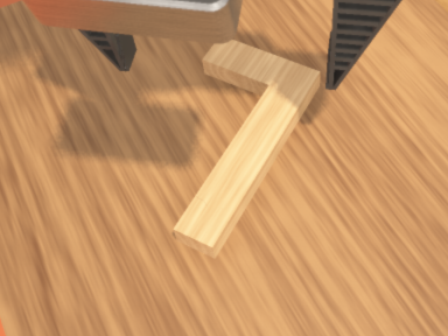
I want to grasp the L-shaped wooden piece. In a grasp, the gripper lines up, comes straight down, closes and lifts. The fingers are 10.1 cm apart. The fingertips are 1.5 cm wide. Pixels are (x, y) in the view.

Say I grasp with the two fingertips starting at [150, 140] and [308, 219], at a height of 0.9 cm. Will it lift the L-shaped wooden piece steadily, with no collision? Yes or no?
Yes
